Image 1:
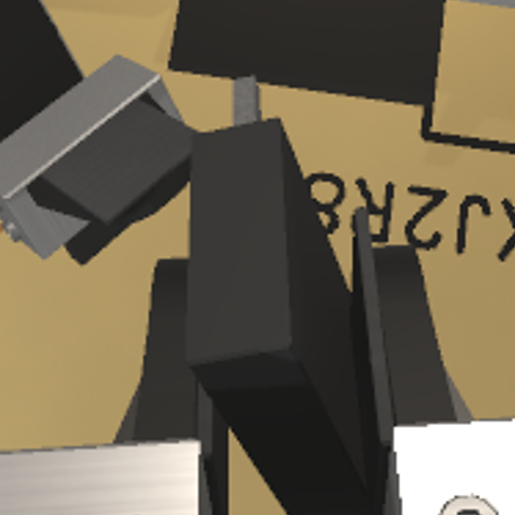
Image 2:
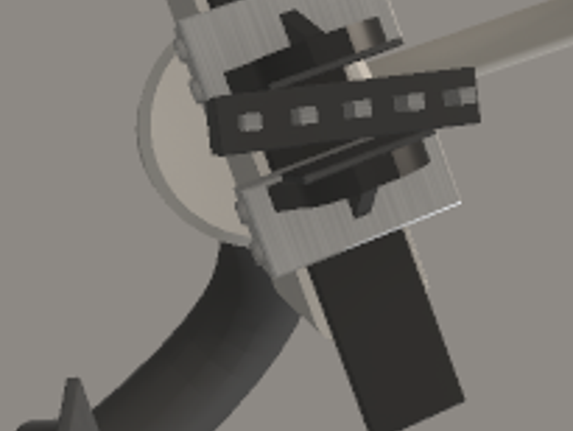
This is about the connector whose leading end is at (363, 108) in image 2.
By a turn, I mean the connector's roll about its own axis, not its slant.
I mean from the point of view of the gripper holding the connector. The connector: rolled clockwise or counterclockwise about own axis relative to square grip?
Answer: Counterclockwise
